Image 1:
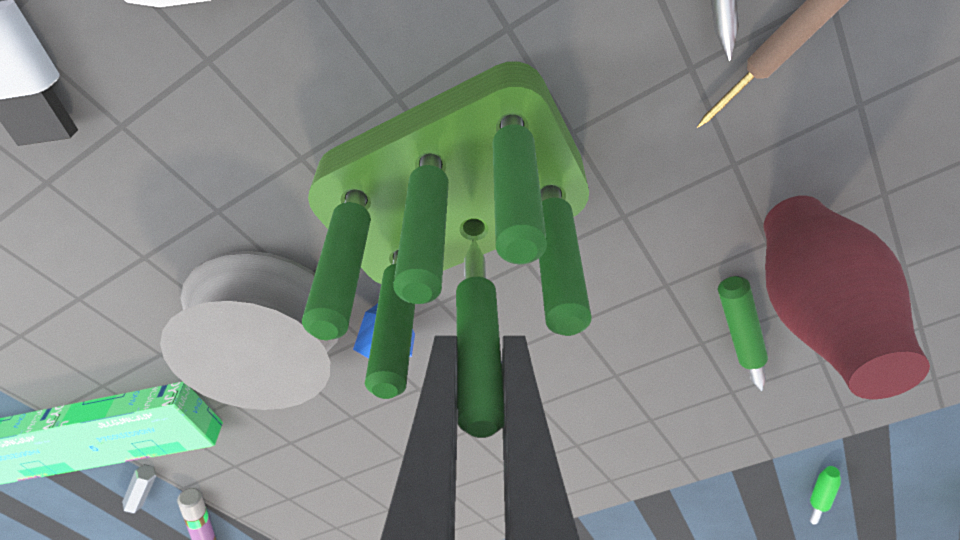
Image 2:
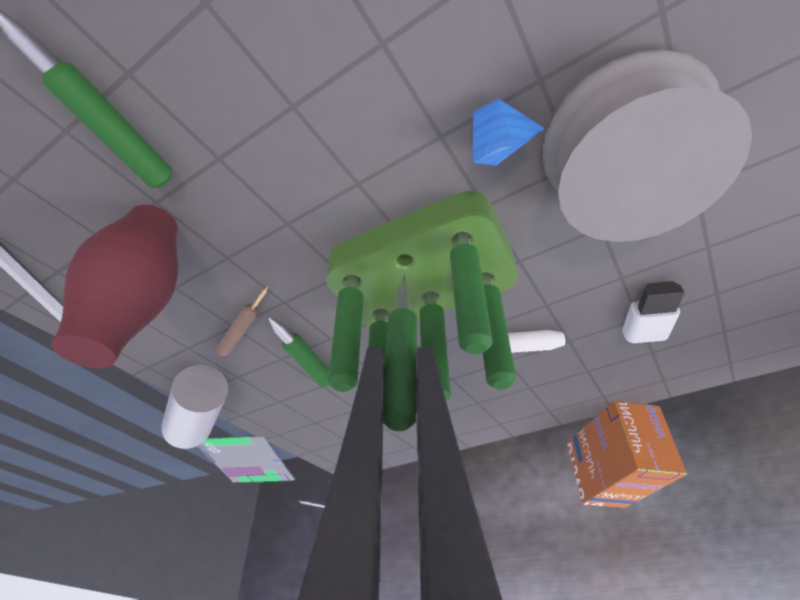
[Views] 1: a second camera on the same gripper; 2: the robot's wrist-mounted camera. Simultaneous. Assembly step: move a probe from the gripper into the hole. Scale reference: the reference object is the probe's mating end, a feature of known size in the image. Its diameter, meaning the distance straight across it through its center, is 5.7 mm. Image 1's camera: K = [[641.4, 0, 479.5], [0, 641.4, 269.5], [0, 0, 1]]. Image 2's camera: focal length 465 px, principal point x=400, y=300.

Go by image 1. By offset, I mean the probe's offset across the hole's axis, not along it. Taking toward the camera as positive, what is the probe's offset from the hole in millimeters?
1 mm
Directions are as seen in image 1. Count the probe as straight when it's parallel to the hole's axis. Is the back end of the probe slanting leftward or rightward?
It slants rightward.
